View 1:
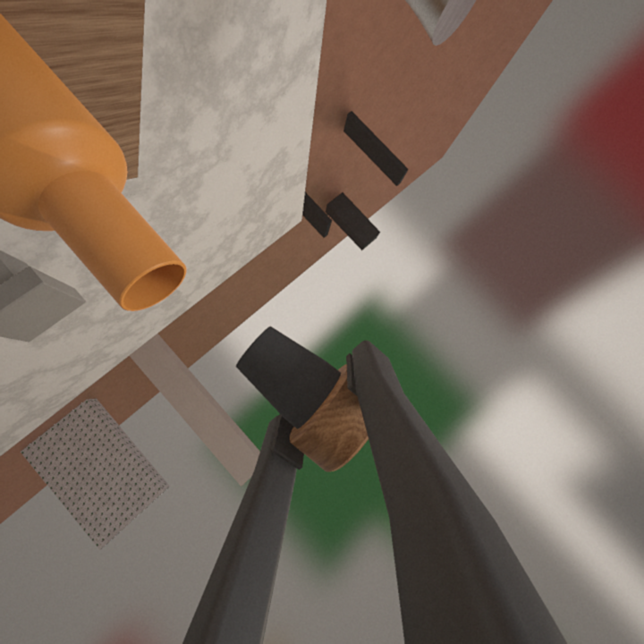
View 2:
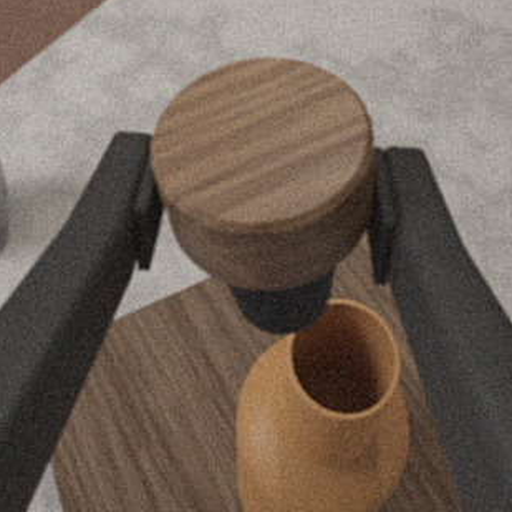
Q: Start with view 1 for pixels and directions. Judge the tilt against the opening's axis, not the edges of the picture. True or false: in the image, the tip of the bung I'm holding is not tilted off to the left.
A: False
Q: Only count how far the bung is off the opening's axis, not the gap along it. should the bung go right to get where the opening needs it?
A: no
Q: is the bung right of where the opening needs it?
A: yes
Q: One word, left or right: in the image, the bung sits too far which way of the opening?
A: right
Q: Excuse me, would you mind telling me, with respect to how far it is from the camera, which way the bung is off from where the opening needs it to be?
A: Too near the camera
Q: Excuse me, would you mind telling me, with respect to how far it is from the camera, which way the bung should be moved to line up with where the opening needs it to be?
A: Farther from the camera
